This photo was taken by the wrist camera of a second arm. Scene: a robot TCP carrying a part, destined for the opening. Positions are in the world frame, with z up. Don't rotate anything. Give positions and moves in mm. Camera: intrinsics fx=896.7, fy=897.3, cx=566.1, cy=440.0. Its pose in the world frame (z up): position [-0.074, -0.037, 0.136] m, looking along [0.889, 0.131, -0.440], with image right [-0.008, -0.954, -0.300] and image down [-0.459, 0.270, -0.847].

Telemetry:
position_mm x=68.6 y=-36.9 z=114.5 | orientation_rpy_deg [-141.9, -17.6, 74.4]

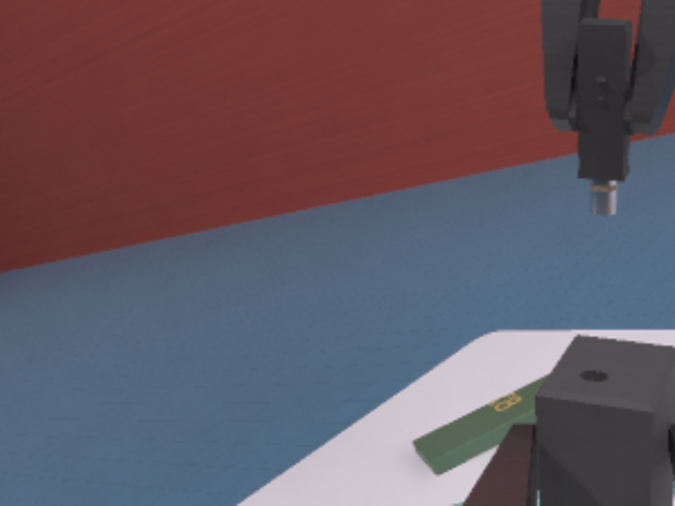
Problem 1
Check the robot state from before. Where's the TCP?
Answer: x=68.6 y=-36.9 z=114.5
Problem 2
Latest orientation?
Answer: [-141.9, -17.6, 74.4]
